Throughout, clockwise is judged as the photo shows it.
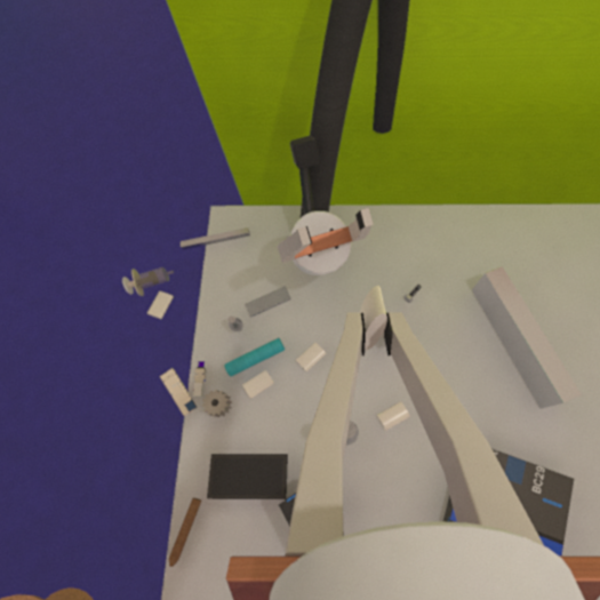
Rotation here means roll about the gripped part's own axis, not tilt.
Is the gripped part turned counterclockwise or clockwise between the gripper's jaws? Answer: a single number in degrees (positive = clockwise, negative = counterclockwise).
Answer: 22
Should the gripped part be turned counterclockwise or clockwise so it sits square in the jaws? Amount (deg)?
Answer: 22° counterclockwise
